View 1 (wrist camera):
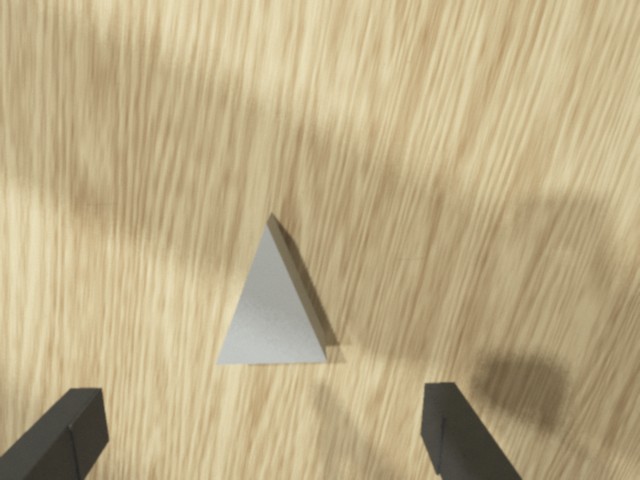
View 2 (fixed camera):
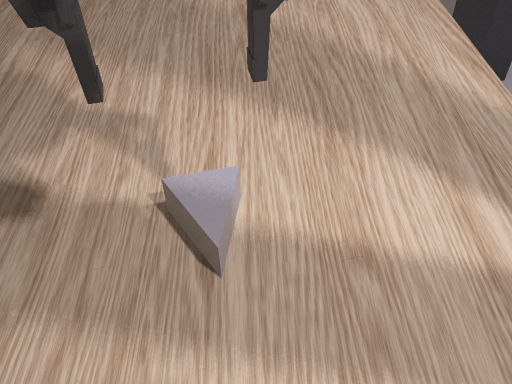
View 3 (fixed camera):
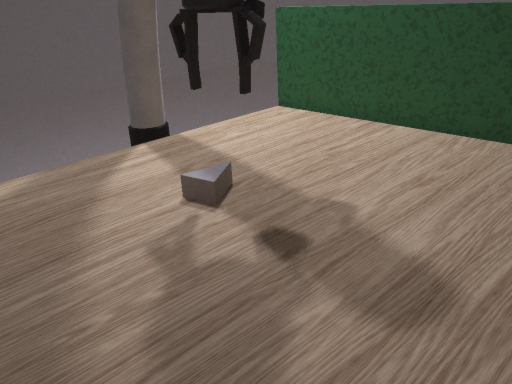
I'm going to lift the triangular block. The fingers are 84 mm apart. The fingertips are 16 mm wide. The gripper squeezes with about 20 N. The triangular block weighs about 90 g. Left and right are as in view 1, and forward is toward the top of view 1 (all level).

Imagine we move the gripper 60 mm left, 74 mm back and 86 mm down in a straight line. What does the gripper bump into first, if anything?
Nothing
